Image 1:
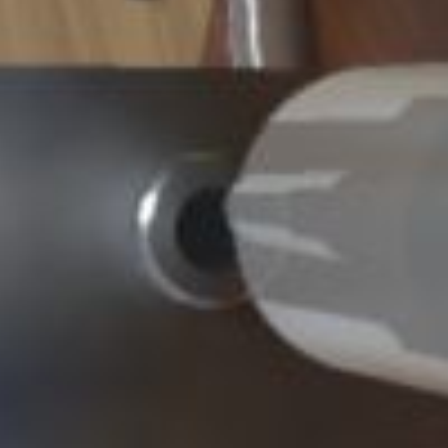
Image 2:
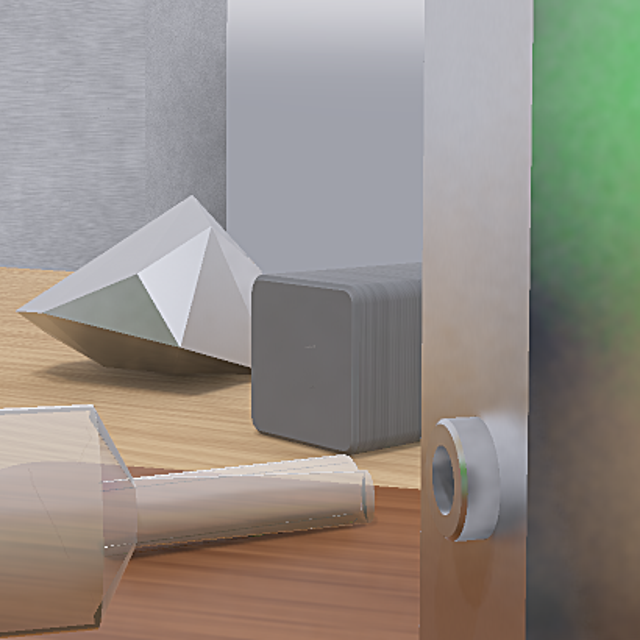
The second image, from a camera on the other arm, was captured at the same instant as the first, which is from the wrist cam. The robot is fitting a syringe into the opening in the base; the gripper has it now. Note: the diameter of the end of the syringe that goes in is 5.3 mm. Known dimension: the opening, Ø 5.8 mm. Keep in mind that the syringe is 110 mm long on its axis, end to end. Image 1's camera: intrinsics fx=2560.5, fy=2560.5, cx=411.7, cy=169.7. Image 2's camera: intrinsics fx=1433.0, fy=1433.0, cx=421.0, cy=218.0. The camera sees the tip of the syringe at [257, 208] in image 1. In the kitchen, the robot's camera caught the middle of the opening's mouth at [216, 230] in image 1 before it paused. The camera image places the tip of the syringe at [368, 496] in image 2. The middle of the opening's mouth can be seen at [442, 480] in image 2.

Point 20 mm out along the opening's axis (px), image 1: [316, 237]
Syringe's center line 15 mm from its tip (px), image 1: [337, 215]
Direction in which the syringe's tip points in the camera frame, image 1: [-0.37, -0.01, 0.93]
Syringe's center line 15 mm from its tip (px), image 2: [185, 509]
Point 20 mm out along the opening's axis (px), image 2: [207, 496]
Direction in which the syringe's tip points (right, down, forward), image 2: [0.96, -0.01, 0.29]
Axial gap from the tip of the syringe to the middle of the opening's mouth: 7.0 mm
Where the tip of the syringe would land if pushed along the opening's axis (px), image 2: [448, 491]
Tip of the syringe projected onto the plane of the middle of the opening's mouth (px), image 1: [225, 207]
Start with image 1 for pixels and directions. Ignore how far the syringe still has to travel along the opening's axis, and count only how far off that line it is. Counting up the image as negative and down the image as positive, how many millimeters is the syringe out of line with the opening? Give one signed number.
-1.6 mm
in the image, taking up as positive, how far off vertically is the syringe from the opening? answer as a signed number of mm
+1.6 mm
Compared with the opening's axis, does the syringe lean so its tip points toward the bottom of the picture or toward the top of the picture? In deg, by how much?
0.8° up
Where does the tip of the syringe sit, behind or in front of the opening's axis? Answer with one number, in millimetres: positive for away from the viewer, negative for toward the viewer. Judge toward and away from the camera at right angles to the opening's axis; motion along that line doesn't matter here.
0.5
